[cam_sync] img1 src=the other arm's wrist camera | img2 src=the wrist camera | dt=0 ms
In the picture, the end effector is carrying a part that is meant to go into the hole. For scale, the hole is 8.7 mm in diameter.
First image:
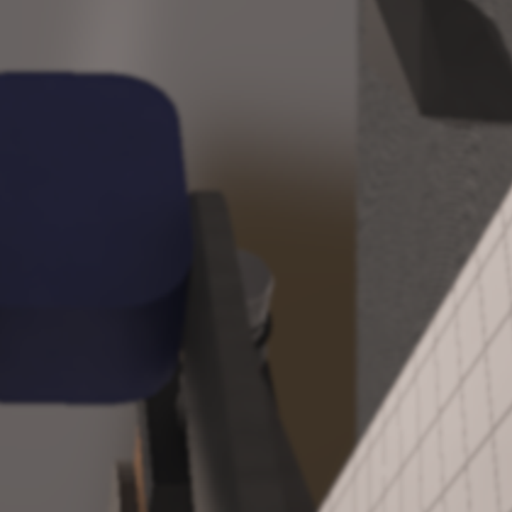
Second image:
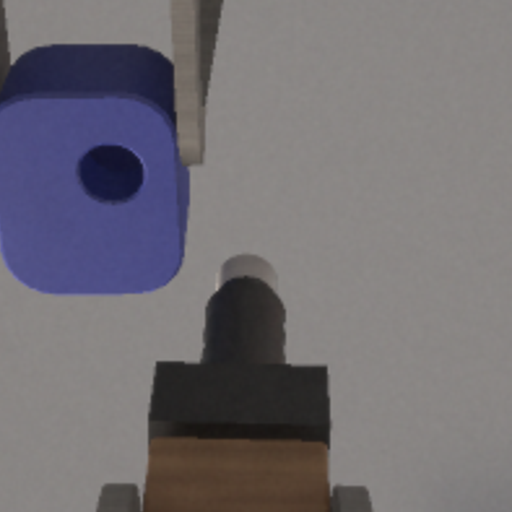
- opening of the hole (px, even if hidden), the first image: (93, 308)
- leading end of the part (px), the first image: (239, 274)
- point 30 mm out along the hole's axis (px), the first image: (86, 461)
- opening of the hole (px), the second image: (111, 174)
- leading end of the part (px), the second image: (246, 277)
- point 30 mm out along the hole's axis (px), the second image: (82, 307)
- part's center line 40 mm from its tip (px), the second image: (238, 494)
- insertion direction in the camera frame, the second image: [0.00, -0.53, 0.85]
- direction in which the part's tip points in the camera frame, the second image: [0.02, -0.52, 0.86]
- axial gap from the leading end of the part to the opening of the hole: 8.2 mm
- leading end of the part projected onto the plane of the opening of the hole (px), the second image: (247, 243)
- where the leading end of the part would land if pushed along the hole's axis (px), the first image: (246, 228)
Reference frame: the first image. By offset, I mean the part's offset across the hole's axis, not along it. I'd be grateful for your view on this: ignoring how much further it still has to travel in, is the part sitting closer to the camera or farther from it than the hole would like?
farther
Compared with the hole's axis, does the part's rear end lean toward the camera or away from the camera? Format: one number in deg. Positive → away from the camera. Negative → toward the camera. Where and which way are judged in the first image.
-1
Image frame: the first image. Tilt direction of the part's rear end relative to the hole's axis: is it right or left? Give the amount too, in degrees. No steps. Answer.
left, 1°
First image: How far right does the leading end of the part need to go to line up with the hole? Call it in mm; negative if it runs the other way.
-15.9
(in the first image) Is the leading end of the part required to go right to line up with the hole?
no
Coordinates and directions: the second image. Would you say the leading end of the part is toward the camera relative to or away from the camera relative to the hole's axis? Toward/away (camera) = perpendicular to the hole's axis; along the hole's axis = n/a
away
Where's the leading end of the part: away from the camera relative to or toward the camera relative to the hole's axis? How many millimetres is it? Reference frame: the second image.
away, 8.6 mm
